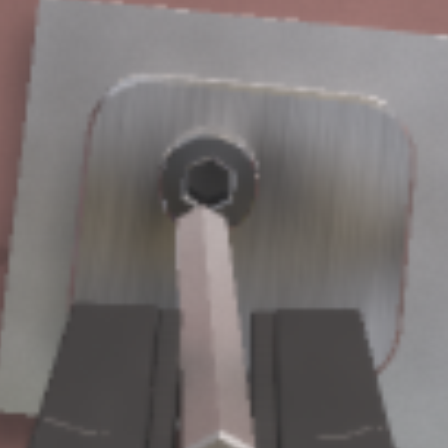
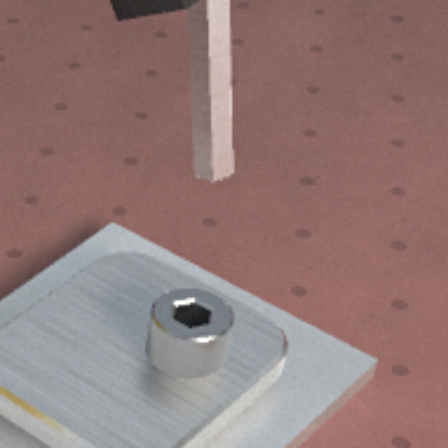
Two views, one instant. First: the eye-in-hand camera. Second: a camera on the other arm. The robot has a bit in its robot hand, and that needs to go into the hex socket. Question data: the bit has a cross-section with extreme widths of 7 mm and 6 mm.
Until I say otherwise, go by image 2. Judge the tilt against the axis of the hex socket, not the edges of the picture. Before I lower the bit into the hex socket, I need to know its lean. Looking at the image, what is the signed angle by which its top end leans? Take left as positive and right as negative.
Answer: 10°
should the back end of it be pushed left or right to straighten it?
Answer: right
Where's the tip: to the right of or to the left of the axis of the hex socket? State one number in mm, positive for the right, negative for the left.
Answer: -0.6
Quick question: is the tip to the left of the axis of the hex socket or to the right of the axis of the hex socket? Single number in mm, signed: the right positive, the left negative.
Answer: -0.6
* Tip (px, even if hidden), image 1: (201, 231)
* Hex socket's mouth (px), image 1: (208, 184)
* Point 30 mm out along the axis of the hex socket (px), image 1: (205, 225)
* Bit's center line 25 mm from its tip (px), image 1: (207, 319)
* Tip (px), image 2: (213, 171)
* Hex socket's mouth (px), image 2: (192, 312)
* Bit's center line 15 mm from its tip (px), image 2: (211, 88)
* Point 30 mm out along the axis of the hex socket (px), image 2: (217, 172)
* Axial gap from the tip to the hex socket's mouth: 29.4 mm
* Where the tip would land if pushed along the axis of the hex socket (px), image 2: (189, 309)
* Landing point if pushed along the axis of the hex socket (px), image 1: (204, 190)
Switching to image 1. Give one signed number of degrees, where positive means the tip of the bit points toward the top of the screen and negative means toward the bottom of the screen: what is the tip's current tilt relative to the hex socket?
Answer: 10
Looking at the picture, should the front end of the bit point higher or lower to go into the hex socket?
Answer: lower
